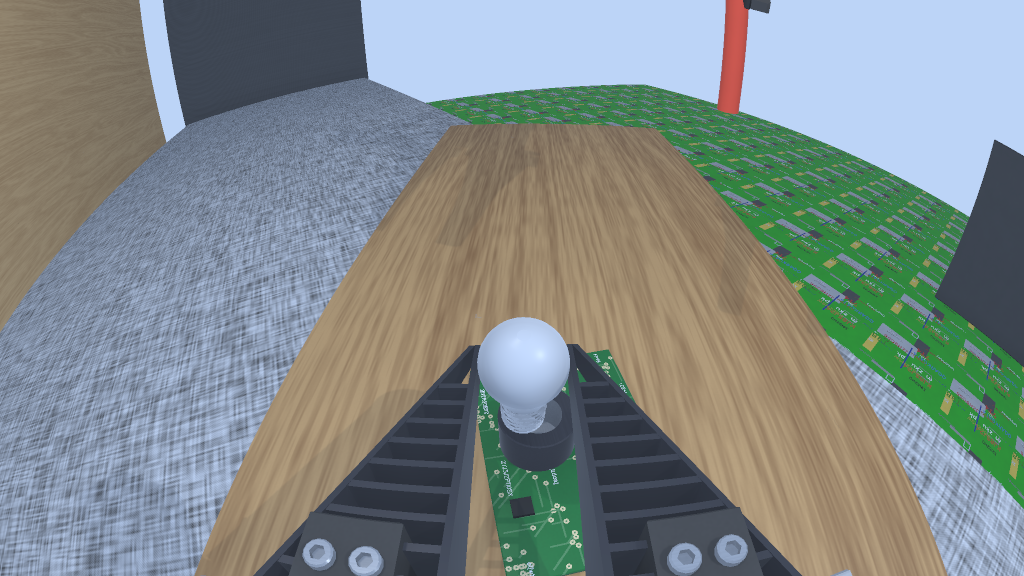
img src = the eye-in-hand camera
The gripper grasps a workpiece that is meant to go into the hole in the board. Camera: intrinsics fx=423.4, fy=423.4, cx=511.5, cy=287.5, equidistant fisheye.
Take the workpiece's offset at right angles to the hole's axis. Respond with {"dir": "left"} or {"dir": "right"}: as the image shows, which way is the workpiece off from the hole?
{"dir": "left"}
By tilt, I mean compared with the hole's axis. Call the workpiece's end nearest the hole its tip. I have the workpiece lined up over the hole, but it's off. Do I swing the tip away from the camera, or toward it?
Toward the camera.
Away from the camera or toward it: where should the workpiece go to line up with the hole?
Away from it
